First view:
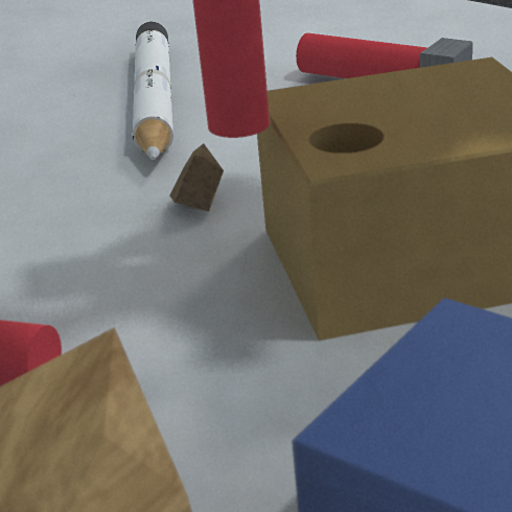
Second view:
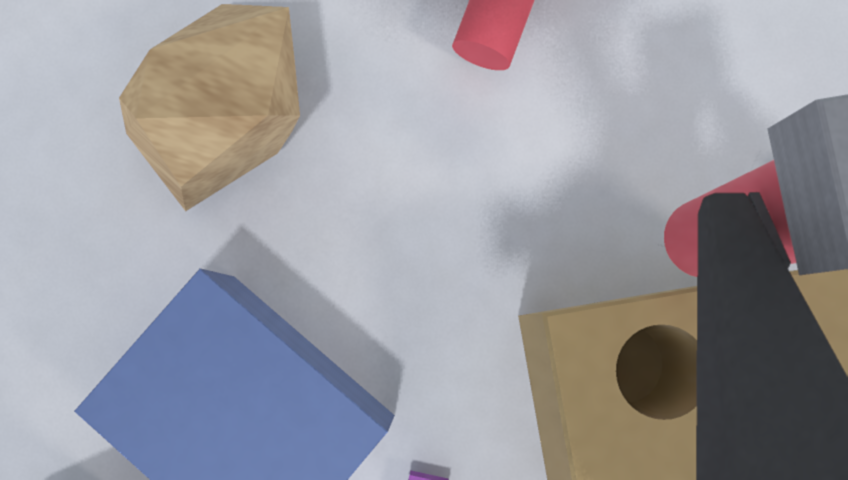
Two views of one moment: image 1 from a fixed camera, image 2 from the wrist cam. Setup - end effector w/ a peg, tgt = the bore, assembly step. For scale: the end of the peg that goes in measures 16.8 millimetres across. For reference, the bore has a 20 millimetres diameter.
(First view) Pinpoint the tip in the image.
(238, 125)
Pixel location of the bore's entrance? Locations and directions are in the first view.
(346, 137)
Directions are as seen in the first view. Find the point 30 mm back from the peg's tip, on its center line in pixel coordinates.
(227, 15)
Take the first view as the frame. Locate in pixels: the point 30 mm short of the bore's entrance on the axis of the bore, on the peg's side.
(341, 26)
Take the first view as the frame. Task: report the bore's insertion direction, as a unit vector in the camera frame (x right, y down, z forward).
[0.06, 0.84, 0.54]
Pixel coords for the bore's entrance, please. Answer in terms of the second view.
(662, 371)
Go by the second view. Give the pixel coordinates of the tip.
(703, 238)
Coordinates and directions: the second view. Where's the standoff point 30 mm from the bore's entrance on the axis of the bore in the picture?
(715, 383)
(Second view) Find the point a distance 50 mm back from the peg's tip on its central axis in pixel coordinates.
(821, 200)
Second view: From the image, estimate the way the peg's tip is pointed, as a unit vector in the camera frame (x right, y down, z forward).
[0.01, 0.10, 0.99]
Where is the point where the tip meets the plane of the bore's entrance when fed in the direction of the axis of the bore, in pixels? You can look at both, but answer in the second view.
(698, 239)
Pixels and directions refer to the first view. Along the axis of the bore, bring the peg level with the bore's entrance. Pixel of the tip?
(239, 134)
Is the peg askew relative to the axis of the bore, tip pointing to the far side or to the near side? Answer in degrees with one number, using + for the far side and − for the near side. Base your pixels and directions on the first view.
1
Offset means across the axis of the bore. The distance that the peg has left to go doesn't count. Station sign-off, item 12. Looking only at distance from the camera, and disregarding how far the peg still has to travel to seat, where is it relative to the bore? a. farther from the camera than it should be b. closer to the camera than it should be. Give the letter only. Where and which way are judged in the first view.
a
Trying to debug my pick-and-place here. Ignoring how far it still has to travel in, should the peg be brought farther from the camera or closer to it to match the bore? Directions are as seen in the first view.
Closer
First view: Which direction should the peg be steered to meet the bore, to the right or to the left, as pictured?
It should be steered to the right.
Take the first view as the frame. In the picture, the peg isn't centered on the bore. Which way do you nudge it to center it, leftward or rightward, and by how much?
Rightward, 28.5 mm
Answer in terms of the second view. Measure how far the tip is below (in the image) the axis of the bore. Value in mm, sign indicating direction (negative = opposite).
-27.4
